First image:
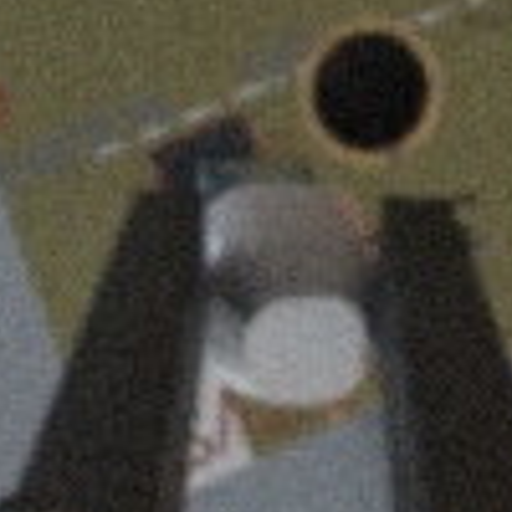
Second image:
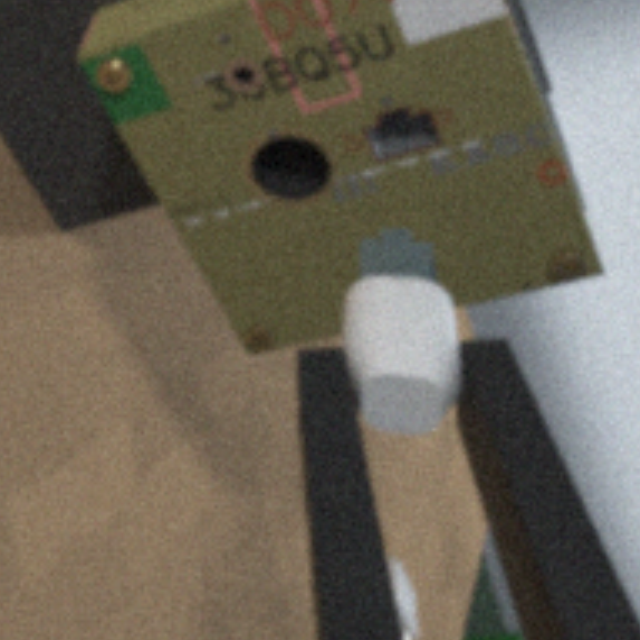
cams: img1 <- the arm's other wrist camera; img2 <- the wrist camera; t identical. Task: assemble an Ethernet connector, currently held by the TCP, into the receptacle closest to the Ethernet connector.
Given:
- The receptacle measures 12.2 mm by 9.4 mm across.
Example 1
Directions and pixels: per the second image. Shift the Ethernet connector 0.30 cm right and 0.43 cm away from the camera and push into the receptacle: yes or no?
No. That move goes the wrong way. Tilt the Ethernet connector's tail end 8° away from the camera, pivoting on its tip. Twist it 21° counterclockwise, as seen from its tail end. Shift the Ethernet connector 0.30 cm right and 0.43 cm toward the camera. Then guide it straight in.
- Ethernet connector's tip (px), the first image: (252, 187)
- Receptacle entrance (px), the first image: (206, 160)
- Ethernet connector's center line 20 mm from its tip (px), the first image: (281, 278)
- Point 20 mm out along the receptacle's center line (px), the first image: (222, 210)
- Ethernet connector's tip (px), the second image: (395, 257)
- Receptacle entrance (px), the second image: (402, 136)
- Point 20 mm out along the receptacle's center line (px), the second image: (409, 207)
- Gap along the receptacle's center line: 2.70 cm
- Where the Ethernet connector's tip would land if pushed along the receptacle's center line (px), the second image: (388, 155)
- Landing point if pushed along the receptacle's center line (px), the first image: (227, 123)
